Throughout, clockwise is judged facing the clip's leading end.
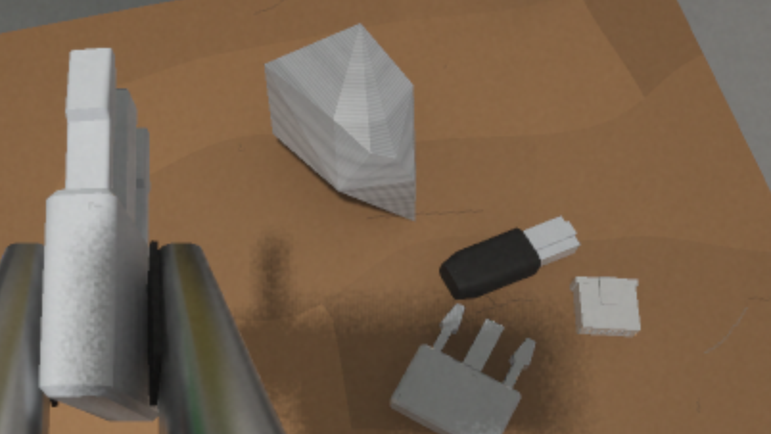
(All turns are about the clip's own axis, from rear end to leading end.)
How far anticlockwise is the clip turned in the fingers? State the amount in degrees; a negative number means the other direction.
-13
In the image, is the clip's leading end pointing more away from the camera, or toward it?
away
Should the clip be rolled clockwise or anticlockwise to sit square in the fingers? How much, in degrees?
13° anticlockwise
